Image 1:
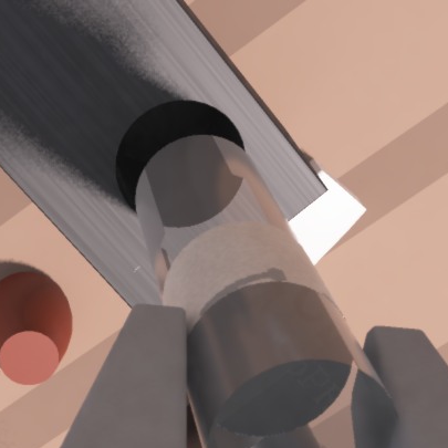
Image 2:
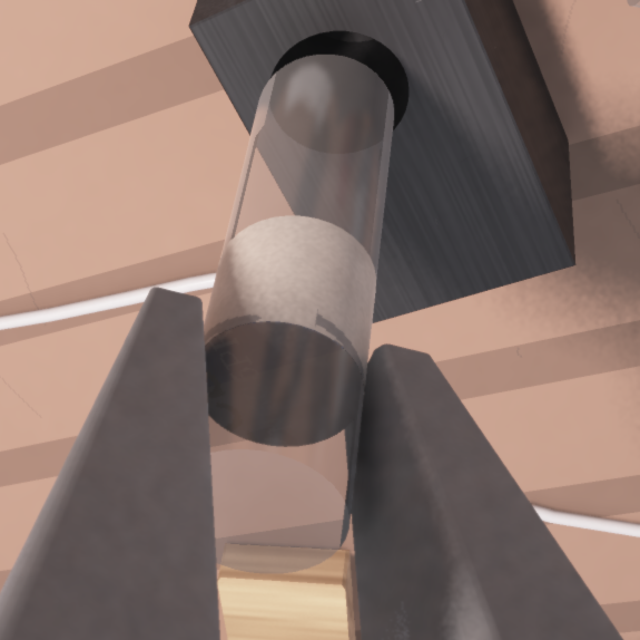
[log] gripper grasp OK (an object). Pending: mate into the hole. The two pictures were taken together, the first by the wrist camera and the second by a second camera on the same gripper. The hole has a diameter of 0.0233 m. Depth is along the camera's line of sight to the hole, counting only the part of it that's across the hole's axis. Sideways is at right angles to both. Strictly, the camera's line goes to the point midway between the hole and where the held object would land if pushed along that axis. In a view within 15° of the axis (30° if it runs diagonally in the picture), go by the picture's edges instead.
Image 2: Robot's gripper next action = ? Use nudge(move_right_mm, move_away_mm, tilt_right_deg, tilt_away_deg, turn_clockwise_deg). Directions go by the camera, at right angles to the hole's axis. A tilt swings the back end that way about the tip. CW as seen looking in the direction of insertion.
nudge(1.5, 2.5, 0, 0, 0)
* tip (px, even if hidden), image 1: (197, 195)
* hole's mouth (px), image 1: (180, 165)
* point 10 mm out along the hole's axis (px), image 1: (187, 183)
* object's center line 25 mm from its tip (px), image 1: (219, 248)
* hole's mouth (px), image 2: (337, 94)
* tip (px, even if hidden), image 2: (325, 112)
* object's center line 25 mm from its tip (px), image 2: (309, 202)
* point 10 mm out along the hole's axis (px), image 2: (332, 127)
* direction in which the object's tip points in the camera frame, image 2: [0.23, -0.70, 0.67]
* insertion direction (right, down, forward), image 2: [0.23, -0.70, 0.67]
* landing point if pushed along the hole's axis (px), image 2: (331, 80)
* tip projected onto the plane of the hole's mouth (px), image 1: (190, 177)
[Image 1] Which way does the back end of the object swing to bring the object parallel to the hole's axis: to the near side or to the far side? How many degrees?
0°
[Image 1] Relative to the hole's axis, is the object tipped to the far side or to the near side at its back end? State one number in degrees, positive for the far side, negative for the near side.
0
